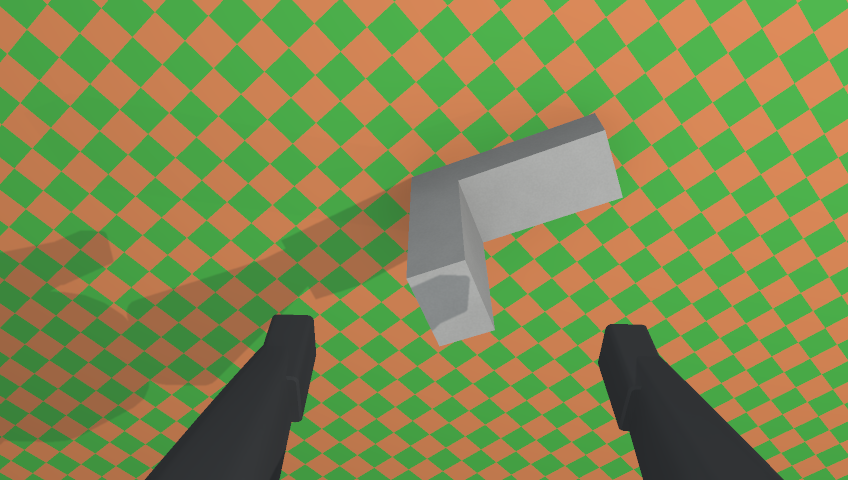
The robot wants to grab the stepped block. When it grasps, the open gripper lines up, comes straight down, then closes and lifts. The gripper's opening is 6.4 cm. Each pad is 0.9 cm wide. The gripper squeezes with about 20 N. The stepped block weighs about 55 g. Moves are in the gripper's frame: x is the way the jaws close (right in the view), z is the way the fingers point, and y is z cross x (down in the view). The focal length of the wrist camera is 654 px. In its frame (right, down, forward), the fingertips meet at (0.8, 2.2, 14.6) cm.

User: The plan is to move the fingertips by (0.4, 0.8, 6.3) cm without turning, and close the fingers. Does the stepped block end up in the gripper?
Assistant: No.

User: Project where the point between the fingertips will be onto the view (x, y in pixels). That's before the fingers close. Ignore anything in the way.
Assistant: (462, 229)

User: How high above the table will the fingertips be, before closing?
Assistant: 5.3 cm

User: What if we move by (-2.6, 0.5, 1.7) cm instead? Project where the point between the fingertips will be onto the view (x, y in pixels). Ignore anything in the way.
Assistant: (350, 308)

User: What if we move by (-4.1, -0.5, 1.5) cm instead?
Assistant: (285, 278)

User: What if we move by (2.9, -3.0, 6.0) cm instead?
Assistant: (559, 121)

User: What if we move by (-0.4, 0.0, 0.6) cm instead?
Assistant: (442, 322)

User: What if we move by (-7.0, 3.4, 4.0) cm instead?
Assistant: (214, 334)

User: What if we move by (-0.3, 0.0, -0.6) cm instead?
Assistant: (446, 356)
